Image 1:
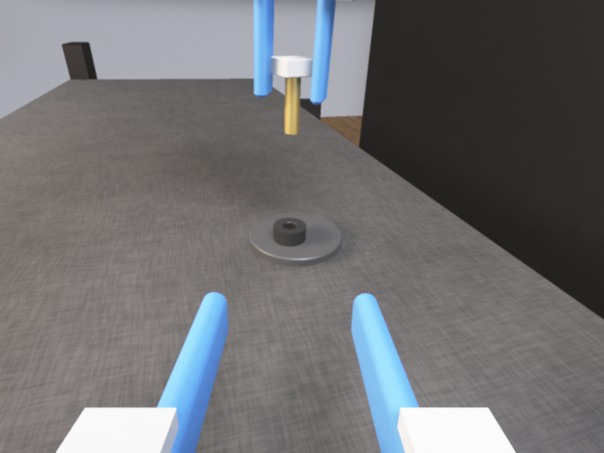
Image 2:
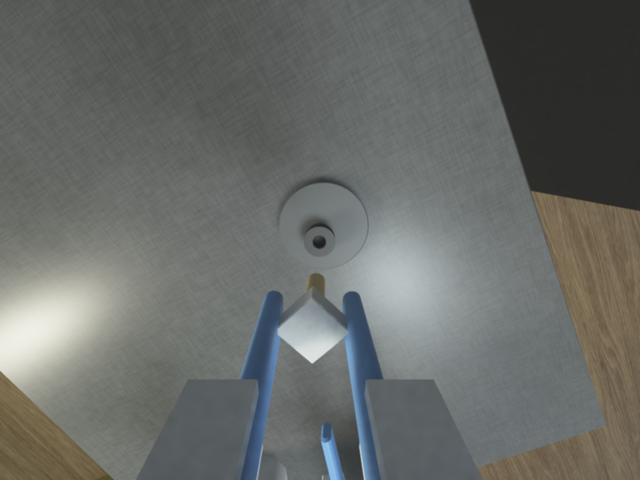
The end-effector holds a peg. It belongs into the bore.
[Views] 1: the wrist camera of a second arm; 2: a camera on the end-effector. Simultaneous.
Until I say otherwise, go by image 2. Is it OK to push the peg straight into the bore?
Yes. It's lined up and straight, so slide it straight in.
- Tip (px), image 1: (291, 132)
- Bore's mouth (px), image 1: (289, 225)
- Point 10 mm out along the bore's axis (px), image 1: (290, 213)
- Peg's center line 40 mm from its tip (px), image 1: (293, 64)
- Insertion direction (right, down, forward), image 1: [-0.03, 0.87, 0.49]
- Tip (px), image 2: (316, 281)
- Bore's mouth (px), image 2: (319, 242)
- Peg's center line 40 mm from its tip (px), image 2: (312, 326)
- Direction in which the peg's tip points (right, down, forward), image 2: [0.02, -0.30, 0.95]
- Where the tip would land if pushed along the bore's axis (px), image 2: (319, 242)
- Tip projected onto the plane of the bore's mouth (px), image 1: (289, 225)
